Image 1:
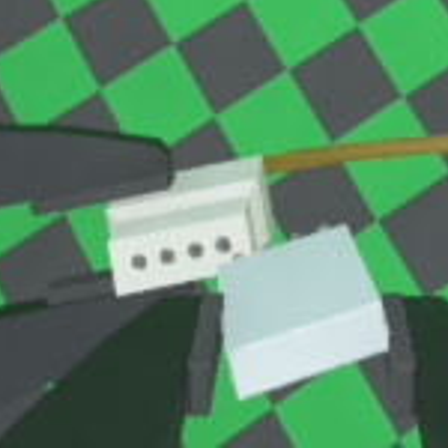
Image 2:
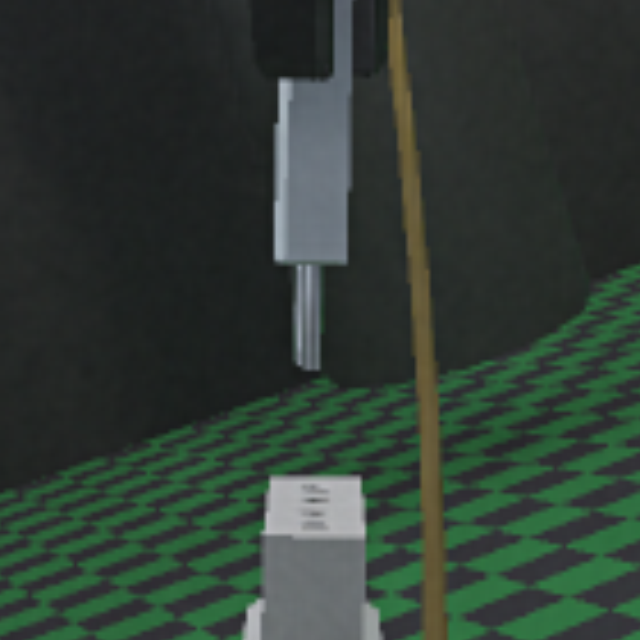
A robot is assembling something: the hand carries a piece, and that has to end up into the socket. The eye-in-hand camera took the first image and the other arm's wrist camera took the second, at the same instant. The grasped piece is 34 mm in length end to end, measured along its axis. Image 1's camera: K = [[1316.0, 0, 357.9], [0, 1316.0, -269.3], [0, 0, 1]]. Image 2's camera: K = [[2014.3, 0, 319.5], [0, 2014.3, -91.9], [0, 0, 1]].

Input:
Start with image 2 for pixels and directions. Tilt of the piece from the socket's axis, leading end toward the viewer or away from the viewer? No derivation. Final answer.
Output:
Toward
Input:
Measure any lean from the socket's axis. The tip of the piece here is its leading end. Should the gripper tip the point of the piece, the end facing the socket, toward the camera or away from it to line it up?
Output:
Away from it
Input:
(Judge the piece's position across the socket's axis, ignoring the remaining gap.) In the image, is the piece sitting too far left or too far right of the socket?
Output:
Left
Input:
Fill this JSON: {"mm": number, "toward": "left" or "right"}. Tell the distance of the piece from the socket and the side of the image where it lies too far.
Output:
{"mm": 0.9, "toward": "left"}
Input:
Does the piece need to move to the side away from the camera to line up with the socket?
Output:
No
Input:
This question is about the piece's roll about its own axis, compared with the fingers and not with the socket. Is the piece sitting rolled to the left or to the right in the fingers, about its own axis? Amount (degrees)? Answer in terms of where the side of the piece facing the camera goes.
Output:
Right, 16°
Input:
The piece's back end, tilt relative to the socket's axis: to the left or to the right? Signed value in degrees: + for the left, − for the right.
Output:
0
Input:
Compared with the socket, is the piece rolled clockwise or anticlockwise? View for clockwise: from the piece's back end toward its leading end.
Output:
Anticlockwise
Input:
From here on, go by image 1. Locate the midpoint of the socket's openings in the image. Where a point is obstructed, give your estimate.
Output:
(181,254)
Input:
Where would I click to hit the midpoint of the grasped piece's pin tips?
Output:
(281,244)
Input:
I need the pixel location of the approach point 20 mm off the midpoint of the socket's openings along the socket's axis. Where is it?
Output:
(162,312)
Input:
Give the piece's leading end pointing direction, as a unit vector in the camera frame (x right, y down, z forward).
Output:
[-0.14, 0.09, 0.99]
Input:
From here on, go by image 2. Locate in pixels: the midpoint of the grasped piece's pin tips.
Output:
(305,364)
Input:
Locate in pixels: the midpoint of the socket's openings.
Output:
(315,505)
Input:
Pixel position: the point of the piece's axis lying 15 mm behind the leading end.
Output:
(311,163)
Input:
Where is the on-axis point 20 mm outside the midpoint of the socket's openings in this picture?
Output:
(320,210)
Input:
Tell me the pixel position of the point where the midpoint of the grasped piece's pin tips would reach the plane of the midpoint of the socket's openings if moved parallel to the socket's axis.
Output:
(303,464)
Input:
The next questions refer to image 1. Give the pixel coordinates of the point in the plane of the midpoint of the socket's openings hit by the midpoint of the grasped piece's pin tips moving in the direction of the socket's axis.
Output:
(282,225)
